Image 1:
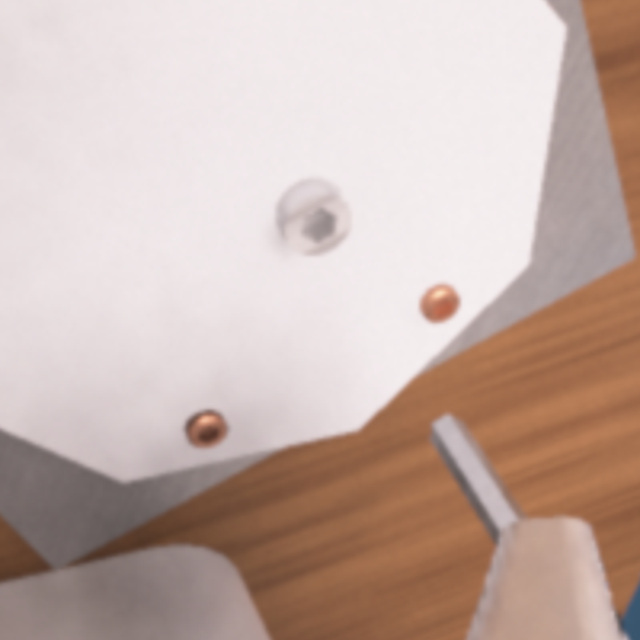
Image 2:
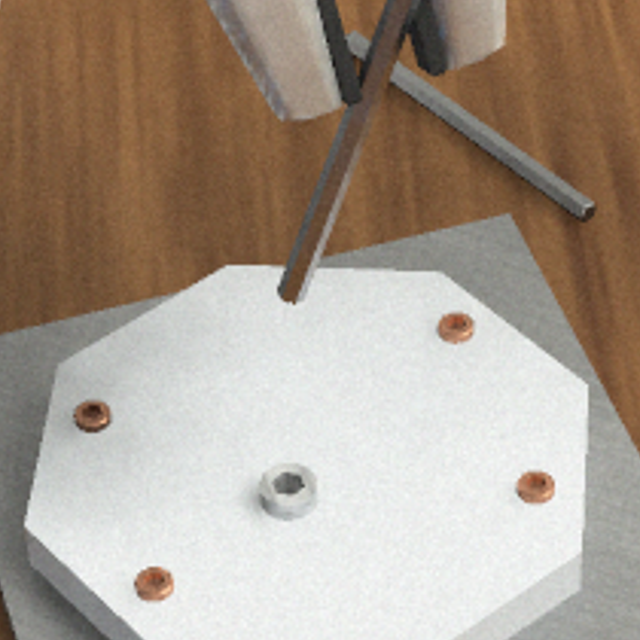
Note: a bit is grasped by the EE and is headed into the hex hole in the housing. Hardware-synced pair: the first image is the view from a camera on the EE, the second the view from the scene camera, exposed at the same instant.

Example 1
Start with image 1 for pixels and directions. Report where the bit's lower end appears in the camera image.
[446, 430]
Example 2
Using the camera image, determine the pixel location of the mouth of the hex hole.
[319, 226]
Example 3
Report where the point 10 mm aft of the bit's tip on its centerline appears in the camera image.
[483, 487]
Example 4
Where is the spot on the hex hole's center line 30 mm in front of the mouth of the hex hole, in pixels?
[454, 454]
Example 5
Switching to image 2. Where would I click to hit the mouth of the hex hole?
[288, 483]
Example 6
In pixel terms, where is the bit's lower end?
[289, 296]
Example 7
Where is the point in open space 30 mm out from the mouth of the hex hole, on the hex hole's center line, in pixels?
[276, 286]
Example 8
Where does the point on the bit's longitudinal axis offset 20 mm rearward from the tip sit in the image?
[348, 143]
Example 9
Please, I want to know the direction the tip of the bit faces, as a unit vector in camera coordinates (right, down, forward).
[-0.29, 0.72, 0.63]
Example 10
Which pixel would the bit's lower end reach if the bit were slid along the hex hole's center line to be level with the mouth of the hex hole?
[299, 483]
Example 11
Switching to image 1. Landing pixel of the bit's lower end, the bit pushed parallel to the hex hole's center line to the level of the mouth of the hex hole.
[317, 214]
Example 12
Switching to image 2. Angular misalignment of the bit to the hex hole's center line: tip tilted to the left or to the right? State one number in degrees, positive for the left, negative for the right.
+20
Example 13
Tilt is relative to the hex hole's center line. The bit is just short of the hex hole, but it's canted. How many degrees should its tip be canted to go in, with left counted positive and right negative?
-20°
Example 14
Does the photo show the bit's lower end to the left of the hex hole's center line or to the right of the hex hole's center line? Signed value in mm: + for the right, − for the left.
+1.3
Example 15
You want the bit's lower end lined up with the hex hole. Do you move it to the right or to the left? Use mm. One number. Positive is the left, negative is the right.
+1.3
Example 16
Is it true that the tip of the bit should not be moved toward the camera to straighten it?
Yes
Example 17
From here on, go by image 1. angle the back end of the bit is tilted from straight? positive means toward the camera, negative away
+20°
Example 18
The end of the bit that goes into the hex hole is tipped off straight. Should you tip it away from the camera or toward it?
toward
